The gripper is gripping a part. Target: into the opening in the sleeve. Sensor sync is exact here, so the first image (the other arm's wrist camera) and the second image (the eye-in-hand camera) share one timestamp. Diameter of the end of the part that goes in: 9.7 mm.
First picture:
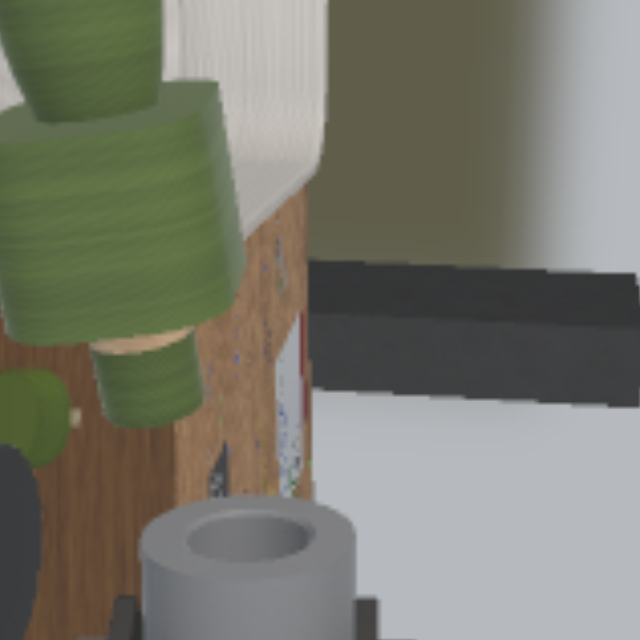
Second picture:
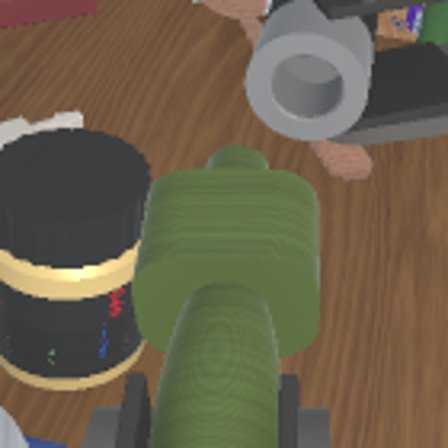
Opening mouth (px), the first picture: (248, 534)
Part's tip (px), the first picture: (155, 407)
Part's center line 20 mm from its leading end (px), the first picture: (116, 203)
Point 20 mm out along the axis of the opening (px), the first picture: (245, 315)
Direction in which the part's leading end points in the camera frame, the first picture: [0.11, 0.93, 0.36]
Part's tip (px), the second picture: (238, 167)
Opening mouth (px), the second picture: (306, 88)
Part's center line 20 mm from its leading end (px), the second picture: (230, 262)
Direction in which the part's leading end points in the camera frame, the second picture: [0.01, -0.66, 0.75]
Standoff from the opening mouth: 8.8 mm
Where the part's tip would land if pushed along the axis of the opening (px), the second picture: (247, 136)
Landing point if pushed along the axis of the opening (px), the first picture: (158, 494)
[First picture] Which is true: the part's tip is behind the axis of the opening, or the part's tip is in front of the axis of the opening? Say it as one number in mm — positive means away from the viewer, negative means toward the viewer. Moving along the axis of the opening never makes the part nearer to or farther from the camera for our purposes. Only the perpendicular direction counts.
10.7
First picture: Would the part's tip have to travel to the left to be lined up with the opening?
No
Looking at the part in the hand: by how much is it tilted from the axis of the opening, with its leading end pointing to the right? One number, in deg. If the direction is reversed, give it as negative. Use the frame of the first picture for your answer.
8
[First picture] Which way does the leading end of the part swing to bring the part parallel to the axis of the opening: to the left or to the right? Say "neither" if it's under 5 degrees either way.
Left
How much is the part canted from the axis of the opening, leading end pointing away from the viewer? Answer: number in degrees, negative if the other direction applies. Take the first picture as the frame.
6
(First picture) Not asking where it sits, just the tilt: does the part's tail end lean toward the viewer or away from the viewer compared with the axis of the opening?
Toward
